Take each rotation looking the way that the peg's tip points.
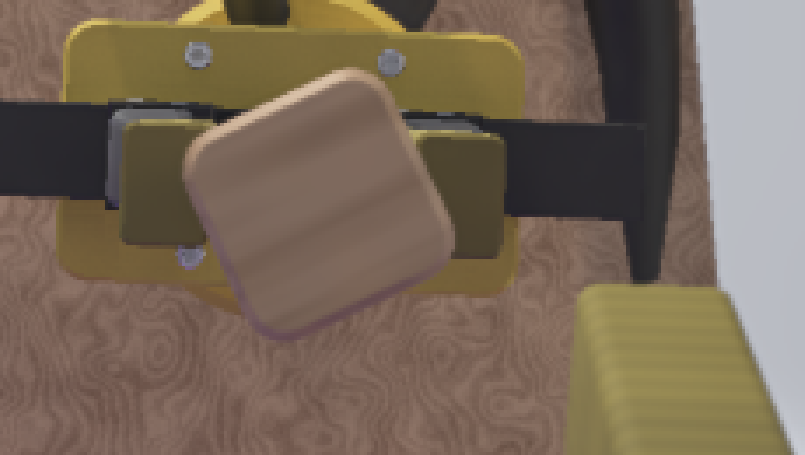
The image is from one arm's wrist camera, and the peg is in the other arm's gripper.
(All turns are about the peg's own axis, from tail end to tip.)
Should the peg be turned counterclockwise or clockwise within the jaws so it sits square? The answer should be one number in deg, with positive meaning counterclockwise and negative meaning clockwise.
27
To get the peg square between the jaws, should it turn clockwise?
no
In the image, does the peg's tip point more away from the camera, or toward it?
toward
